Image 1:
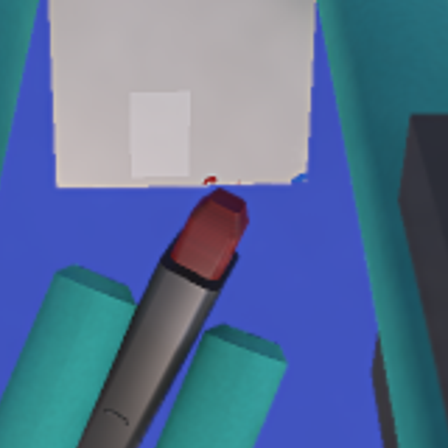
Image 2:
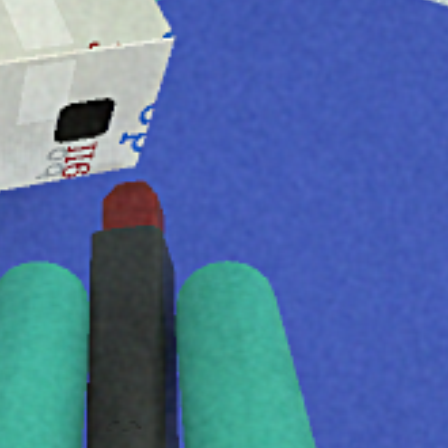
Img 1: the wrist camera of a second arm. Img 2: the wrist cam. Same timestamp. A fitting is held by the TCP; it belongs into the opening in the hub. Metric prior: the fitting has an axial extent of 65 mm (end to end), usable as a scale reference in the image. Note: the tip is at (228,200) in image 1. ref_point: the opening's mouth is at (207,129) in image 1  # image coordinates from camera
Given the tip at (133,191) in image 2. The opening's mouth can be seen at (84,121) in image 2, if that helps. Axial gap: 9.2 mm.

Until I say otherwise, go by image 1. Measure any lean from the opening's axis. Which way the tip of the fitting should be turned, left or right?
It should be turned to the left.

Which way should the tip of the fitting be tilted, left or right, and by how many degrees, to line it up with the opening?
Left, 20.9 degrees

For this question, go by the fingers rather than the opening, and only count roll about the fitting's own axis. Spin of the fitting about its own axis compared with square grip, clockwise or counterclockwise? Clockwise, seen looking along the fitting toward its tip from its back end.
Counterclockwise

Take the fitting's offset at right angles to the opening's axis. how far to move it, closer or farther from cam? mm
closer, 1.5 mm

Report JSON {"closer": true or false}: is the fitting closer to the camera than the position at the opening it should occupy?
{"closer": false}

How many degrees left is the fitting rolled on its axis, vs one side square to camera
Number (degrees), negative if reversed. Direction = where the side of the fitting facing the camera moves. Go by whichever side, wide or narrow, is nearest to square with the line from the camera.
+3.9

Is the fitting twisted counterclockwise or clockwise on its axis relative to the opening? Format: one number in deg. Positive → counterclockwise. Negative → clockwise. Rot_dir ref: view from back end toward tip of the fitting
+22.3
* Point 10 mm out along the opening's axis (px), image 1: (206,214)
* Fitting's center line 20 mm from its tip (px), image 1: (159,339)
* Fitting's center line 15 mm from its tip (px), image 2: (133,317)
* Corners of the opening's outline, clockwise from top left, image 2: (61,106), (115,97), (105,135), (53,144)
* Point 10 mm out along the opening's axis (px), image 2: (117,194)
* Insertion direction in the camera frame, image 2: [-0.36, -0.80, 0.49]
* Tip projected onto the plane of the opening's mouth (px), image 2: (103,125)
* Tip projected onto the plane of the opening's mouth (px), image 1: (230,122)

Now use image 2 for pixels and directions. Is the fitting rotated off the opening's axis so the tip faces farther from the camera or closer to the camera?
Farther

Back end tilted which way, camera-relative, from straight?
Toward the camera.
